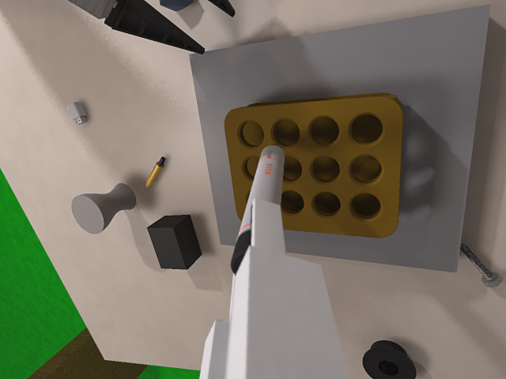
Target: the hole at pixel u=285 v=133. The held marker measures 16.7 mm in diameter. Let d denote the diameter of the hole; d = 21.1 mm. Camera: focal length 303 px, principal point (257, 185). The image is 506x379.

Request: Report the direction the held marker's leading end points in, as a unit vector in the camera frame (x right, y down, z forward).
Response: [0.11, -0.45, 0.89]
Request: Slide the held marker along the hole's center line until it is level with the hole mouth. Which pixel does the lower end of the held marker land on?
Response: (275, 143)
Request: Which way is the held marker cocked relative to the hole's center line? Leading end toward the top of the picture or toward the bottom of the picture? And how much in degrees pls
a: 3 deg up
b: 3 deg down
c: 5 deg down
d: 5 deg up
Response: d
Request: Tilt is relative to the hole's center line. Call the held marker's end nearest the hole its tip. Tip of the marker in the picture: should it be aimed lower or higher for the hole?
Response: lower
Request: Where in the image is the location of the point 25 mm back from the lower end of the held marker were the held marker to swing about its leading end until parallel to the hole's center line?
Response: (263, 151)
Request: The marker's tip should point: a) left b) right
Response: b
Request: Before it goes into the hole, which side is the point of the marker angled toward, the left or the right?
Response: It's angled toward the left.
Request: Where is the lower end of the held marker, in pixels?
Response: (275, 143)
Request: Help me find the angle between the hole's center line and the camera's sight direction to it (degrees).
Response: 20 deg
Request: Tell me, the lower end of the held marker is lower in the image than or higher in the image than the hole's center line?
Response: Lower
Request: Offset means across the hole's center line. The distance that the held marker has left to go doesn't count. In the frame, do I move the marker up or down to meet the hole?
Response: up
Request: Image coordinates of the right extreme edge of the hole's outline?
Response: (299, 134)
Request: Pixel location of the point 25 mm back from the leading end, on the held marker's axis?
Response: (273, 155)
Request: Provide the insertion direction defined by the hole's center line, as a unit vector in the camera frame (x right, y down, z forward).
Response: [0.38, -0.34, 0.86]
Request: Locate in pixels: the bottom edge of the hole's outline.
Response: (285, 146)
